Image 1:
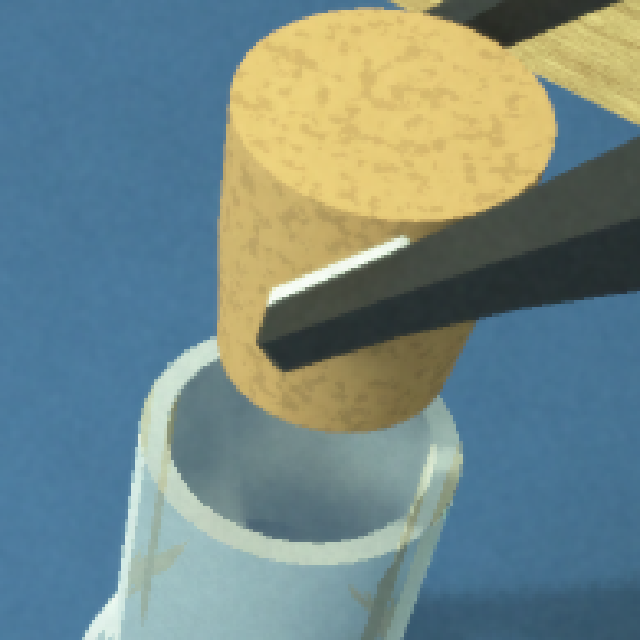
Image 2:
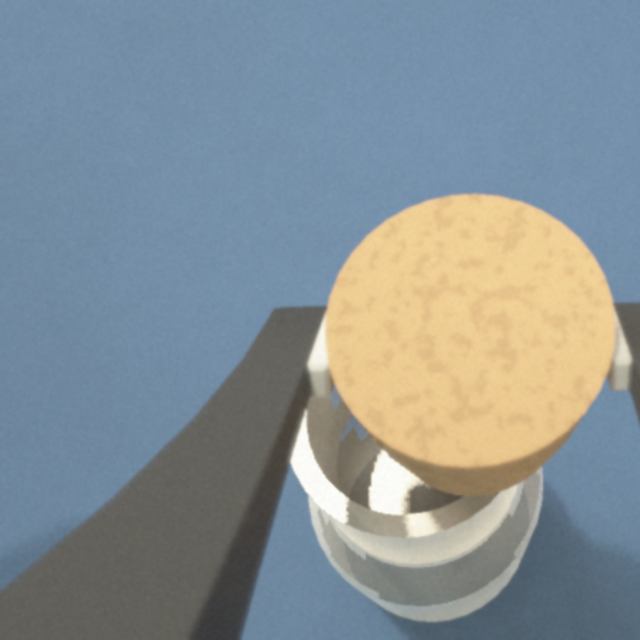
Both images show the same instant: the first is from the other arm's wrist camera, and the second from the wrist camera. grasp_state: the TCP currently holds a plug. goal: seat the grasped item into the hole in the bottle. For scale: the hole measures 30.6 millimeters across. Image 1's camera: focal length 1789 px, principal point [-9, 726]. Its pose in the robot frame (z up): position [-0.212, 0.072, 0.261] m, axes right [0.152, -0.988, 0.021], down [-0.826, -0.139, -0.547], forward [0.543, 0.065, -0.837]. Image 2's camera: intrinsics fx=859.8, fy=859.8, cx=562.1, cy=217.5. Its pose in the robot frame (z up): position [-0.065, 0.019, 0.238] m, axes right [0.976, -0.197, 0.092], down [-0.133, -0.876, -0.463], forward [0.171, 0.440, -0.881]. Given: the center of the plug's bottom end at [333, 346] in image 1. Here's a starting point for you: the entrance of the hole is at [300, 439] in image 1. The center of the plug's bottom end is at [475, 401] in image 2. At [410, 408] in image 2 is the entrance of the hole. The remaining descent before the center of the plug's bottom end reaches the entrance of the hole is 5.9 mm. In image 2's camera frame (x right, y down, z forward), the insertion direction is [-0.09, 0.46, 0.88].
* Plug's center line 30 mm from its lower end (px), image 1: [386, 132]
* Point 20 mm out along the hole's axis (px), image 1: [332, 309]
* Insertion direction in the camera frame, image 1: [-0.02, 0.55, 0.84]
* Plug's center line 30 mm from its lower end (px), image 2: [472, 328]
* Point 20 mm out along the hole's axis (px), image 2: [400, 367]
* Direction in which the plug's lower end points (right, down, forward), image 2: [-0.08, 0.46, 0.88]
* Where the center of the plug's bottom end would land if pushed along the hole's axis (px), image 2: [475, 411]
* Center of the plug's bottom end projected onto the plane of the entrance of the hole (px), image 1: [324, 382]
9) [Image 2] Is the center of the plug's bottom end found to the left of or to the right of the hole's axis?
Right
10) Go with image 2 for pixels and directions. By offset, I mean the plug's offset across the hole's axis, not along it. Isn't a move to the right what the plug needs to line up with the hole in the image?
No
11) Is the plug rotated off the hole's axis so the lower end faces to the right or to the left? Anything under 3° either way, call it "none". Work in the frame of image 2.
none
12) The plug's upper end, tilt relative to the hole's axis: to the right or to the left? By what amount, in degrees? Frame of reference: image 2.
Left, 1°
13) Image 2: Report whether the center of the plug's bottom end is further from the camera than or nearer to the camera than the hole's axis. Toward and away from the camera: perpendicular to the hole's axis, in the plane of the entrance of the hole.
Nearer
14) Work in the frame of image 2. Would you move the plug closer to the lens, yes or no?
No
